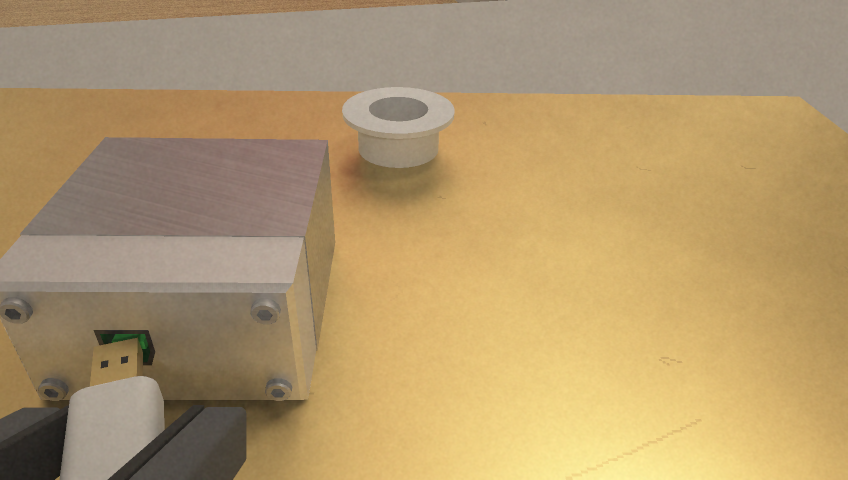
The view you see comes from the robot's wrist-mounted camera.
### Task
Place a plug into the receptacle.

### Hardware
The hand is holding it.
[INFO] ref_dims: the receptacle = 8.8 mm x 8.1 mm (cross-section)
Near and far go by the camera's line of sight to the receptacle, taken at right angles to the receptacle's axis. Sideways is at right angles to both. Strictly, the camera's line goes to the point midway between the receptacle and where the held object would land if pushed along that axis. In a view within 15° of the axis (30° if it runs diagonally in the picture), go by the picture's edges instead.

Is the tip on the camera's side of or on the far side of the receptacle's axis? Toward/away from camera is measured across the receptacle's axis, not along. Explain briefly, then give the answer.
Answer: Tip at (120, 354), receptacle at (127, 348)
Gap along the axis ≈ 1.3 mm
Pushed straight in, it lands at (123, 349)
Its miss has a component of 2.5 px away from the camera
Scale that way ≈ 3.36 px/mm
Offset = 2.5 / 3.36 = 0.7 mm
Answer: Far side

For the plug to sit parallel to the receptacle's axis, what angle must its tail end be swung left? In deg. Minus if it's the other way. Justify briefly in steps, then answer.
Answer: Tip at (120, 354)
20 mm back along its center line: (116, 434)
If it were straight, that would be at (77, 437)
The difference has a component of 33.4 px right
At about 6.06 px/mm, that's 33.4 / 6.06 = 5.5 mm
Its tail end leans asin(5.5 / 20) = 16° that way, so its tip points left
Answer: 16

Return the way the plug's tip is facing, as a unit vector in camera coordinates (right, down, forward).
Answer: [-0.33, -0.57, 0.75]

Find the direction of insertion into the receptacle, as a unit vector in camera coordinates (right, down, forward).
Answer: [-0.02, -0.58, 0.81]

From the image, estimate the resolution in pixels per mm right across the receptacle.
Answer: 5.3
